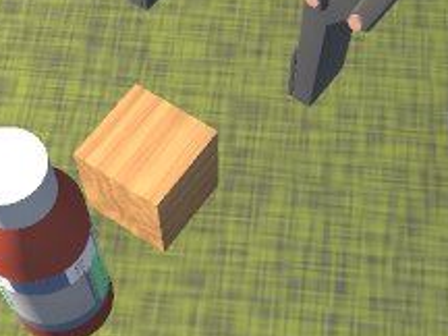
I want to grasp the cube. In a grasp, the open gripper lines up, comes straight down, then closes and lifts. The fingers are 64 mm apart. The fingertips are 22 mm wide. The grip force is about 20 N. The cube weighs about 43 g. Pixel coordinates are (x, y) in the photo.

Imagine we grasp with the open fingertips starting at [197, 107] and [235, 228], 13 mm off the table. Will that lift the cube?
No.
